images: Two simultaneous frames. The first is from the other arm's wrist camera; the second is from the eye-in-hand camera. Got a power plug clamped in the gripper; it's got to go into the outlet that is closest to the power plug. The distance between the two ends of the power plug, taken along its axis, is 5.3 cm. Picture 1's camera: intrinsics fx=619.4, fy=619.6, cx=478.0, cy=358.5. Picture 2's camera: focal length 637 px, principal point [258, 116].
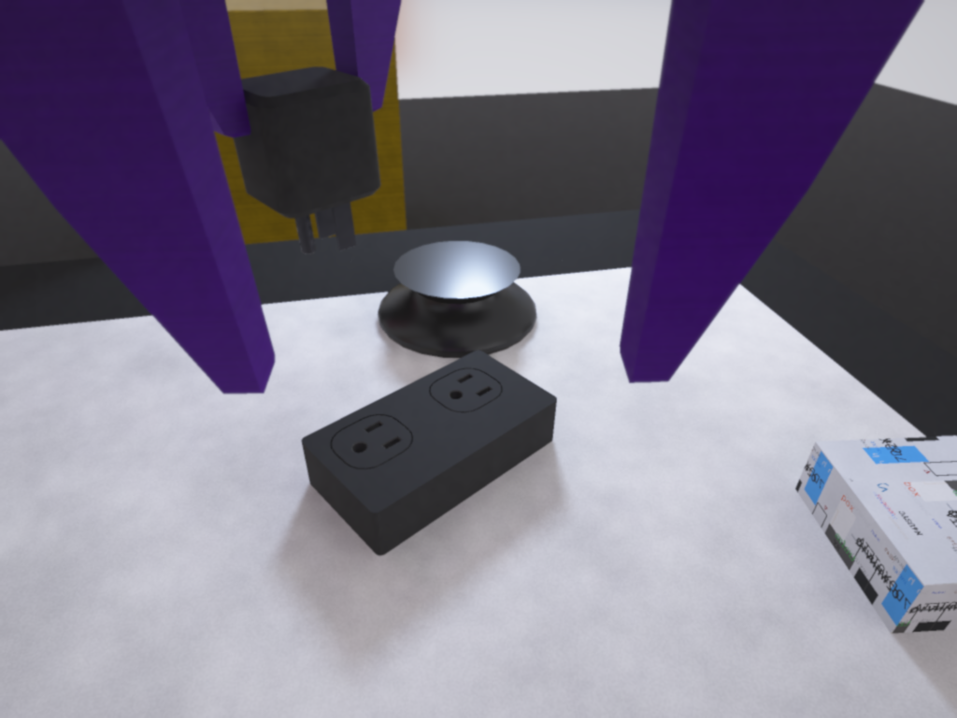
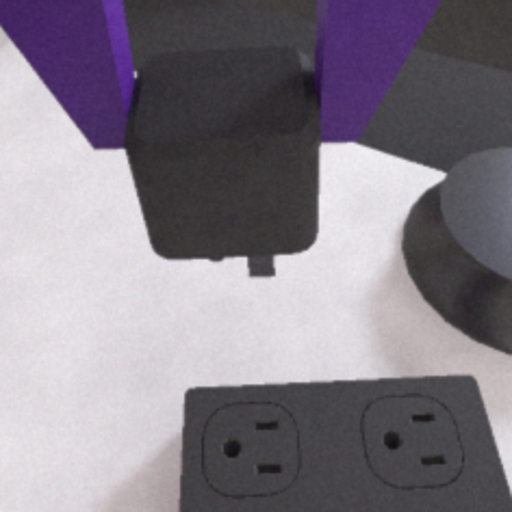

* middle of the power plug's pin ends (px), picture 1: [324, 246]
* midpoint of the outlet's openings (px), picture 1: [371, 440]
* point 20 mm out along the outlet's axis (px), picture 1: [367, 400]
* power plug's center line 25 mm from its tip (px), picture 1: [311, 174]
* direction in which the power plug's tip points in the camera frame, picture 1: [0.02, 0.81, 0.59]
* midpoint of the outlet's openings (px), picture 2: [250, 447]
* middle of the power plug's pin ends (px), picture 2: [240, 254]
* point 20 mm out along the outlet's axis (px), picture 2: [249, 419]
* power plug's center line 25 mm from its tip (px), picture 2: [232, 187]
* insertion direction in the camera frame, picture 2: [0.01, 0.74, 0.67]
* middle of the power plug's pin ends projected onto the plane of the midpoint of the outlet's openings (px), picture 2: [248, 396]
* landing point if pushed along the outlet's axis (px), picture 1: [349, 421]
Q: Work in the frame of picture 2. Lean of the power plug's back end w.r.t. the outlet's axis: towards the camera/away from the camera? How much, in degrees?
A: 0°
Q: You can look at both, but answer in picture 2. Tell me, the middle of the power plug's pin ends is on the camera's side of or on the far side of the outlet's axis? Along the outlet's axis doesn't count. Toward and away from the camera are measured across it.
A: far side
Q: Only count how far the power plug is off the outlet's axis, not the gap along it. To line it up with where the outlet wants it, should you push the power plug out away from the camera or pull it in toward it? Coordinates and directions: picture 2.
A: Pull in
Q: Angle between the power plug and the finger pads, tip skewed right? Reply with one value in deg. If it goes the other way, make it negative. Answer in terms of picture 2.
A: 2
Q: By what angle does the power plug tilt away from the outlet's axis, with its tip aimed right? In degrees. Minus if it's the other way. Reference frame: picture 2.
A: 2
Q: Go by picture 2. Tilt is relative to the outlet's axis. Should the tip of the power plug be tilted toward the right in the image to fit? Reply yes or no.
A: no
